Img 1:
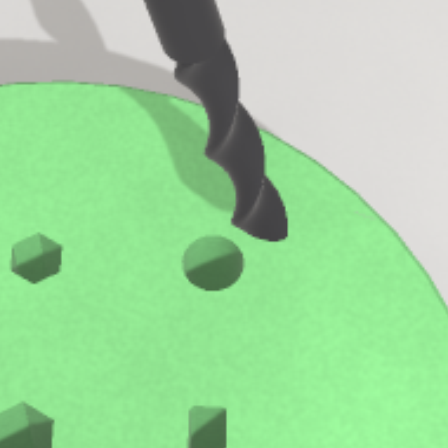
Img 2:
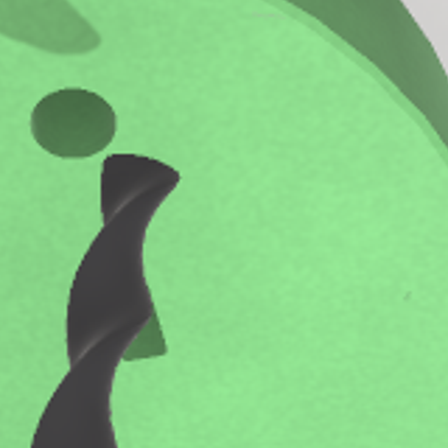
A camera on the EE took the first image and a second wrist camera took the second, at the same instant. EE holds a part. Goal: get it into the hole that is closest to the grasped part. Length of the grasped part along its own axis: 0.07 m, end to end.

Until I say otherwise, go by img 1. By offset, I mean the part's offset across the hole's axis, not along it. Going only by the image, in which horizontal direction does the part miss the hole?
Rightward
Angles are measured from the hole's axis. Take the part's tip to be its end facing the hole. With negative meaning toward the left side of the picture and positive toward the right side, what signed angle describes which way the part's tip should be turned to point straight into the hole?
-10.2°
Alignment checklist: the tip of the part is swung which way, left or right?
right
